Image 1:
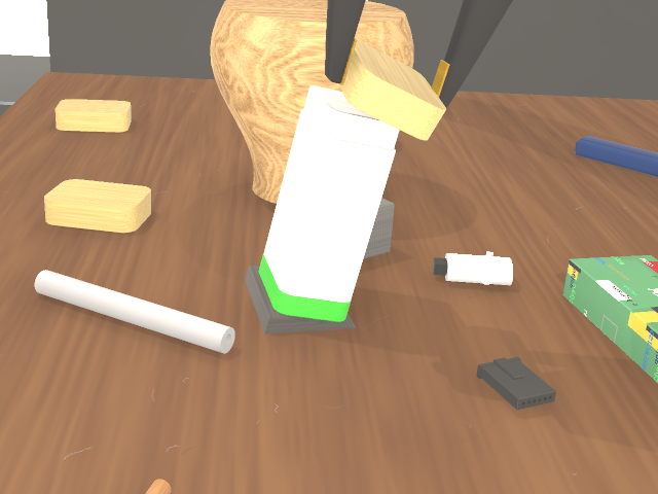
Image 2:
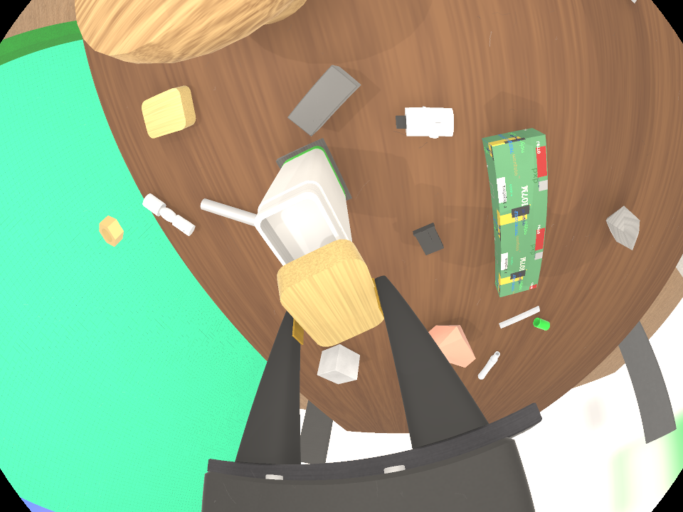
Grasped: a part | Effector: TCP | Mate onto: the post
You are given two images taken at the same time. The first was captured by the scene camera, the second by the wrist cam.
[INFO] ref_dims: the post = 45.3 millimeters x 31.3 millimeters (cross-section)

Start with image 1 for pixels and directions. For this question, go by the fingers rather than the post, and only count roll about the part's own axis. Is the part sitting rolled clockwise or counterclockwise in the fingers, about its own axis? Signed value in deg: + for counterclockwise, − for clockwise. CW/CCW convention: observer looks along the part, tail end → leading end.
-5
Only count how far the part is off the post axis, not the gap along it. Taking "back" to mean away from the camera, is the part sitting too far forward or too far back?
too far forward
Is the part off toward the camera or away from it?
toward
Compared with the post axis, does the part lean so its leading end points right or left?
Left
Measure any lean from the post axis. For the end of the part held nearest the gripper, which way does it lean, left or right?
right
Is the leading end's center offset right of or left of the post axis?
Right
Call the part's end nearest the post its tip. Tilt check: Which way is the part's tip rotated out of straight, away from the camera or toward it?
The tip is rotated 3° away from the camera.
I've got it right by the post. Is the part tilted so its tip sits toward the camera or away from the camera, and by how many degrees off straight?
Tip away from the camera, 3°
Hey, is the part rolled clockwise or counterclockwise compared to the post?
Clockwise
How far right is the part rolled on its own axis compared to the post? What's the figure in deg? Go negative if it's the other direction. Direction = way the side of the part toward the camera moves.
-4
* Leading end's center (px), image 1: x=378, y=102
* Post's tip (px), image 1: x=354, y=104
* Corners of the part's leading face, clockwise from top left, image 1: x=329, y=63, x=404, y=100, x=431, y=145, x=347, y=104
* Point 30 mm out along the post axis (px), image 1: x=373, y=34
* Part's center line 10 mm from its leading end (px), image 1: x=390, y=80
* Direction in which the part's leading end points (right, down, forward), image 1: [-0.48, 0.80, 0.36]
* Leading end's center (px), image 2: x=331, y=289
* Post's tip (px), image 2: x=305, y=245
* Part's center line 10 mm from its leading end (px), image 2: x=336, y=304
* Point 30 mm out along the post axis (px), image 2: x=299, y=291
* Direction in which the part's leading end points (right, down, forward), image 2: [-0.28, -0.59, 0.75]
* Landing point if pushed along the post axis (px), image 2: x=330, y=279
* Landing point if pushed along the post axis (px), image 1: x=373, y=119
